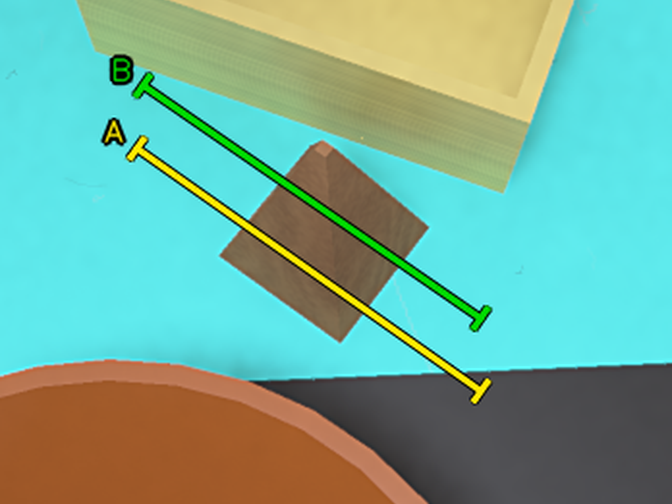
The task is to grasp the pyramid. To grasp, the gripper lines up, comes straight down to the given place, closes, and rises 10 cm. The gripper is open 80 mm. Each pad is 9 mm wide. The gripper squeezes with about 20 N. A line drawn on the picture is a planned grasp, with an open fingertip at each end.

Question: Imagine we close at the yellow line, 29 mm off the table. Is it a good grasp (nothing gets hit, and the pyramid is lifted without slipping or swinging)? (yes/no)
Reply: no
